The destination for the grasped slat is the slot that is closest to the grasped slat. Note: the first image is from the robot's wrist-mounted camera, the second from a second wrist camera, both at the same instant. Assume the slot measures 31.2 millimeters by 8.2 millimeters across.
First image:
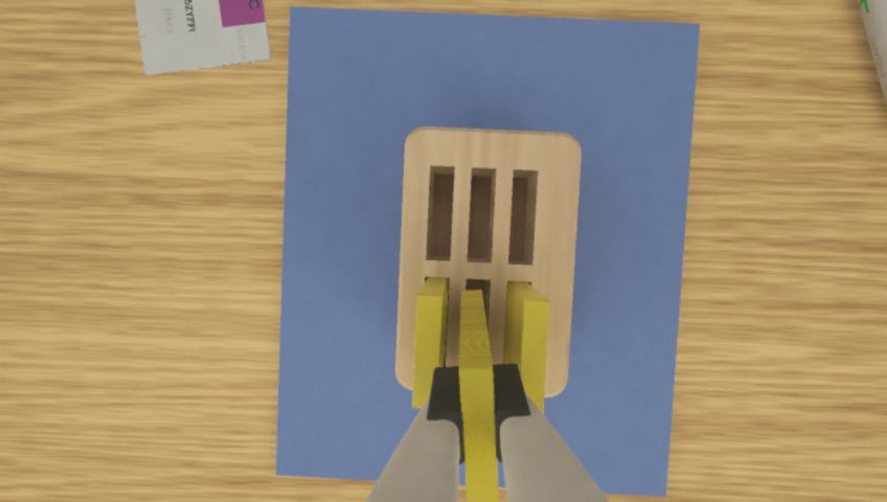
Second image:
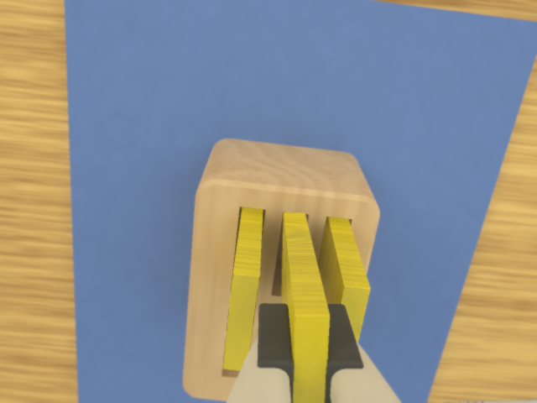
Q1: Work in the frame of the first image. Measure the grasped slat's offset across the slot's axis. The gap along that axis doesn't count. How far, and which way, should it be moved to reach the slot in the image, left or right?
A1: 1 mm right
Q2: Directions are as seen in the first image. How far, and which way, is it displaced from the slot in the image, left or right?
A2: 1 mm left
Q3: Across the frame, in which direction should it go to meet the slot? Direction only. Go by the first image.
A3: right
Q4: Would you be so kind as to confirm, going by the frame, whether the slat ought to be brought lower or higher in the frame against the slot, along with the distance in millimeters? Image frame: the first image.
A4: Higher, 2 mm
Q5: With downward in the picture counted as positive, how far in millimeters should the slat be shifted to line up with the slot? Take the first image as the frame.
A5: -2 mm
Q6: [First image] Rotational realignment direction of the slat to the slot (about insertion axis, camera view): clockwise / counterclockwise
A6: clockwise
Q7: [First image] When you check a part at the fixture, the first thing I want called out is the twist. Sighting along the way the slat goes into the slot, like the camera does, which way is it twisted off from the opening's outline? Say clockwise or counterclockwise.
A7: counterclockwise
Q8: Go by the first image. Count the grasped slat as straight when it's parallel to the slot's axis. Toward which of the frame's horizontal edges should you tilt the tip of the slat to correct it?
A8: Toward the bottom edge
